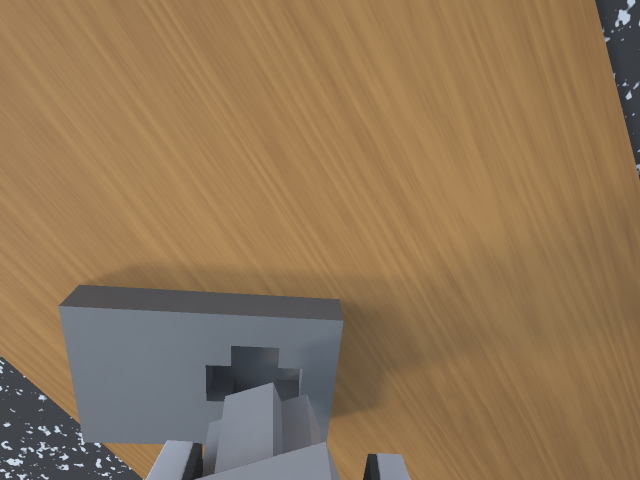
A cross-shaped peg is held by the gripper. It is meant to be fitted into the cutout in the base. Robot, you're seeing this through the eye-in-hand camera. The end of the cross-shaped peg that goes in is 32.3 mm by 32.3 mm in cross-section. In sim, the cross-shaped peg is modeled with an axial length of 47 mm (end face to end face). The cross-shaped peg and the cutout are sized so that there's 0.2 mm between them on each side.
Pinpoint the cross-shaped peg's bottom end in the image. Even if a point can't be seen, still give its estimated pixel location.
(265, 423)
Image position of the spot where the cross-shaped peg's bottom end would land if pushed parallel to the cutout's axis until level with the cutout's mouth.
(268, 396)
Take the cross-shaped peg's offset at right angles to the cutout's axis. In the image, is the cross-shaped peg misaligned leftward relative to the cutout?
No
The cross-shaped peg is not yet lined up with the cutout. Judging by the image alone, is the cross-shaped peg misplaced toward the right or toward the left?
Toward the right
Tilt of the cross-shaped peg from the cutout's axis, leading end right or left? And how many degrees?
Left, 3.3 deg
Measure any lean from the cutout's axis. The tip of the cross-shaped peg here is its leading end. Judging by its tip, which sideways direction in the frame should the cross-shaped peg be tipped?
Right
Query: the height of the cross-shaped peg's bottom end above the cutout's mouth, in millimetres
12.2 mm
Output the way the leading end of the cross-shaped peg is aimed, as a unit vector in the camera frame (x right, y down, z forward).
[-0.11, -0.41, 0.91]
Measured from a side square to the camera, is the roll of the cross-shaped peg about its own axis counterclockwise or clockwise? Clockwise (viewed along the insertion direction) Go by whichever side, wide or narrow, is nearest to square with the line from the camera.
Counterclockwise
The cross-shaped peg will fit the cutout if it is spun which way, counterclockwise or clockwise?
clockwise
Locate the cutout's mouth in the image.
(253, 385)
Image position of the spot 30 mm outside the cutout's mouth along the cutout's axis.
(243, 460)
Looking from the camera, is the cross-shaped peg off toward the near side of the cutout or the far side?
Far side
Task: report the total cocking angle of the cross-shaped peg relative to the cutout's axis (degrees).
3.3 deg
